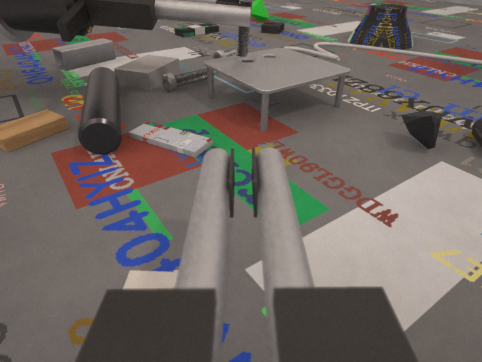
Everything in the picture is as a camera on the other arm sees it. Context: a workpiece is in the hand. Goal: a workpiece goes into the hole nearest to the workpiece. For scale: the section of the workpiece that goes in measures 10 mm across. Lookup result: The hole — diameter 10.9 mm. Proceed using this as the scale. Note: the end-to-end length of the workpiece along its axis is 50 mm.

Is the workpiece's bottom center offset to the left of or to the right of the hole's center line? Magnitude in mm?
left, 4.9 mm
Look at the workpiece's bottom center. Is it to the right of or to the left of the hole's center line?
left
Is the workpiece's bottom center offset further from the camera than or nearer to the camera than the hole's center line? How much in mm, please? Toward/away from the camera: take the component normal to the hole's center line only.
Unclear from this view: somewhere between 1.0 mm nearer and 12.0 mm further. A closer look or another angle would help.
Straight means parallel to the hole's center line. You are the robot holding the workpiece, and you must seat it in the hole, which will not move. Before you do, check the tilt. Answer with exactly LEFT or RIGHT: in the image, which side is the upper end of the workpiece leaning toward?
RIGHT
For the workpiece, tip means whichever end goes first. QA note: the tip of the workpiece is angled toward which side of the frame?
Left
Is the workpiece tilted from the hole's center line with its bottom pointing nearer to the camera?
no
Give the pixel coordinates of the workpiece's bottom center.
(241, 55)
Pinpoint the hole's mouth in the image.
(247, 60)
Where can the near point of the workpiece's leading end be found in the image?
(241, 57)
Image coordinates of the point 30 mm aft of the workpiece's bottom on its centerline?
(244, 17)
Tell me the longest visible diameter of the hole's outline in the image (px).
13 px
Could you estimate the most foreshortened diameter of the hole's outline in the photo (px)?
4 px
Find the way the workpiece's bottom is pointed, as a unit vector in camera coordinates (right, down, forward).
[-0.07, 0.68, 0.73]
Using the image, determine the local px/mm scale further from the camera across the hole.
0.3
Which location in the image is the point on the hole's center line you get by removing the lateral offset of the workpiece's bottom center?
(247, 55)
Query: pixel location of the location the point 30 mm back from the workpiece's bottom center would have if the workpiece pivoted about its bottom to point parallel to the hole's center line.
(241, 14)
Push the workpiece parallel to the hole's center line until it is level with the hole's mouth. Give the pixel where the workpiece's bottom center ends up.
(241, 59)
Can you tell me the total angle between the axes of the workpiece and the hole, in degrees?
13 degrees
